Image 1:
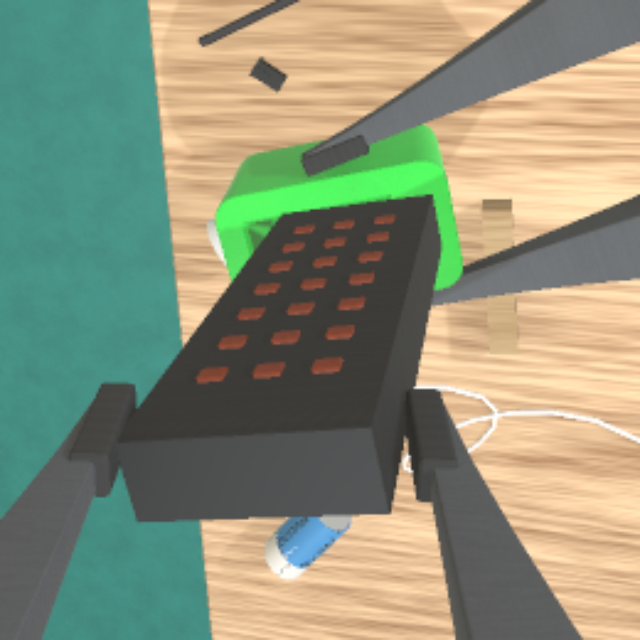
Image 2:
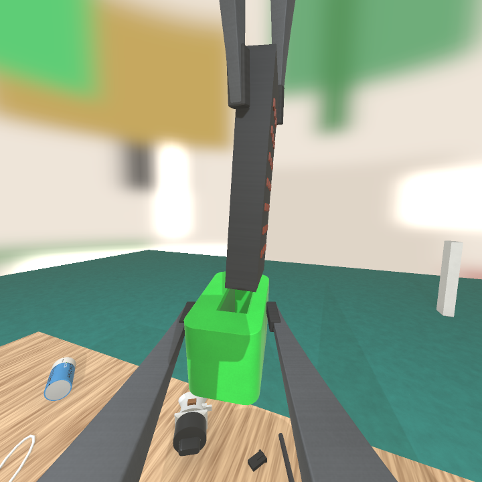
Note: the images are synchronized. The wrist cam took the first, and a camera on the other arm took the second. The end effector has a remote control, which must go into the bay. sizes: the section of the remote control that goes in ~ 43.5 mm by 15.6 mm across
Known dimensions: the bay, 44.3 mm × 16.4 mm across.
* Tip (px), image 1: (361, 229)
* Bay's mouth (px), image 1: (322, 236)
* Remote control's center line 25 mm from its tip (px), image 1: (344, 265)
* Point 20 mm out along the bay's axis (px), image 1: (317, 263)
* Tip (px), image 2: (247, 277)
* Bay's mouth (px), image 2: (239, 292)
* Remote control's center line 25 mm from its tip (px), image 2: (250, 235)
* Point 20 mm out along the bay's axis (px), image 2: (240, 264)
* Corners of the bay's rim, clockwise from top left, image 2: (234, 277), (256, 278), (246, 312), (218, 309)
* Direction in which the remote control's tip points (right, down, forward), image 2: [-0.07, 0.99, 0.14]
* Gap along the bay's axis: 17.8 mm
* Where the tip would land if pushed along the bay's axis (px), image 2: (246, 304)
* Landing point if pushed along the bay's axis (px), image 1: (362, 207)
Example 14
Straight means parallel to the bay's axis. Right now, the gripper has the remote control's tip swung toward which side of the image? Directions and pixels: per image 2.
Left
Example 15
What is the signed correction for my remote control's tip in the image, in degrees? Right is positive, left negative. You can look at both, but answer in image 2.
4°
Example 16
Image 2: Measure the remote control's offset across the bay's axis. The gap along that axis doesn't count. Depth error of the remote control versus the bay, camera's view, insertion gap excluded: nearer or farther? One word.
nearer
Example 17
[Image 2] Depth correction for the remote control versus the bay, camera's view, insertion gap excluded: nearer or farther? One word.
farther
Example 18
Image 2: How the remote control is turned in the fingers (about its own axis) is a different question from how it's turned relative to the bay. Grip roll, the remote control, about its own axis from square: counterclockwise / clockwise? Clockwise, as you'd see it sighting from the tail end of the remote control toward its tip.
Counterclockwise
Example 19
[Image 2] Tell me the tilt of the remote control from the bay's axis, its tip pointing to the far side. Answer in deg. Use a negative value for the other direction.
-8
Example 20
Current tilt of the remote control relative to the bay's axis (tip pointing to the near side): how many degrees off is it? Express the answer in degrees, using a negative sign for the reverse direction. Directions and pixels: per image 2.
8
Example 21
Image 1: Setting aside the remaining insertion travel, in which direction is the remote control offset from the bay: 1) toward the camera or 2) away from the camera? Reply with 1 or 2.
1
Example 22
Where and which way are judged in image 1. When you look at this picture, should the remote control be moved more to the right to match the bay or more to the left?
left
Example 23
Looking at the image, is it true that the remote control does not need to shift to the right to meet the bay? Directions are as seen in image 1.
Yes
